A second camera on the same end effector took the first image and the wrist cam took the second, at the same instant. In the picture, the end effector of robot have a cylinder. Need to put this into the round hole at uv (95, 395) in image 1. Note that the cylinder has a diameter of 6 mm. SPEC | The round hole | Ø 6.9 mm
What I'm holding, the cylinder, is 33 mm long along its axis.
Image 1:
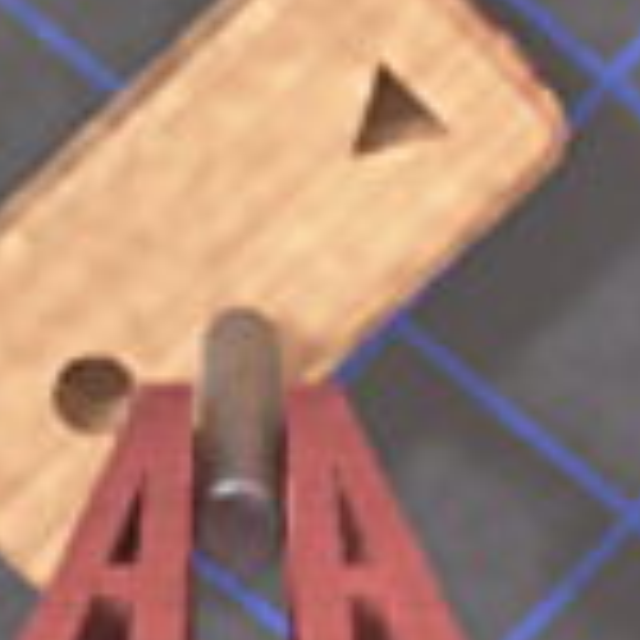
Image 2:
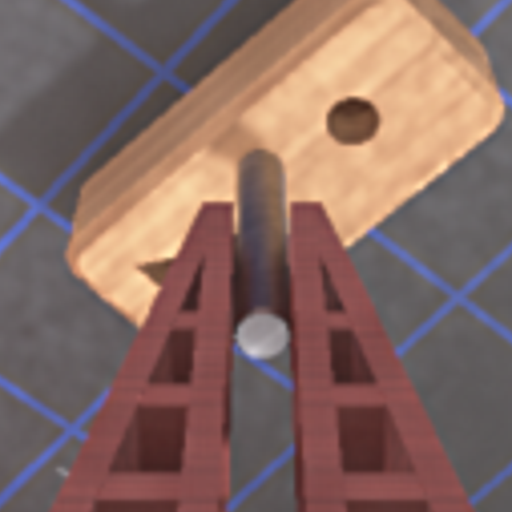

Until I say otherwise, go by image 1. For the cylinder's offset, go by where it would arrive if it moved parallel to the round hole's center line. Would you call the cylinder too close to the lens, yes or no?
Yes

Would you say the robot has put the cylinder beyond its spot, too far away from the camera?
No

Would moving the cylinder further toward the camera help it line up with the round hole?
No

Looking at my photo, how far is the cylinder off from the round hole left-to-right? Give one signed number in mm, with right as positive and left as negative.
+10.9 mm
